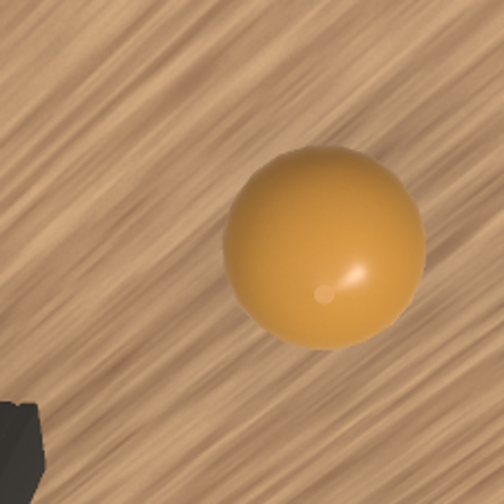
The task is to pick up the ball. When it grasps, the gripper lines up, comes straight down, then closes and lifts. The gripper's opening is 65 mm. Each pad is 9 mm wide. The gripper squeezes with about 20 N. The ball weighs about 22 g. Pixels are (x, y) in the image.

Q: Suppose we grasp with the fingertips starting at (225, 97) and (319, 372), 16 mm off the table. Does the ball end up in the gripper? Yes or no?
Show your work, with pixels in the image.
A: Way in: clear.
The fingers overlap it by 24 mm from their tips.
Width at the pads: 39 mm
Once gripped, the pads press on it about 20° from head-on.
Weight: about 22 g
Center of mass: (324, 246), 10 mm horizontally from the middle of where it's gripped
The pads can hold that.
Answer: Yes
